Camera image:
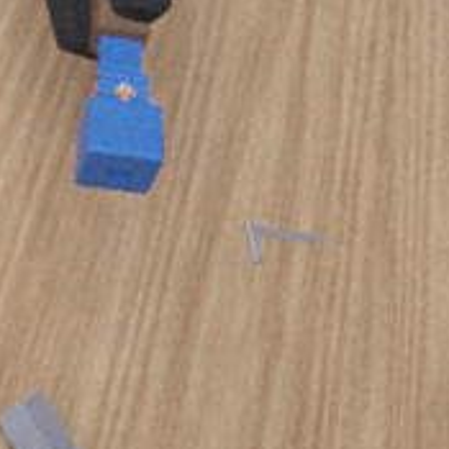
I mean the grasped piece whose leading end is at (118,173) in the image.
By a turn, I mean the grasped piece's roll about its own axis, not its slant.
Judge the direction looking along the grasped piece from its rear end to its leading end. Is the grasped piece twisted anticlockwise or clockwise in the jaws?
Clockwise
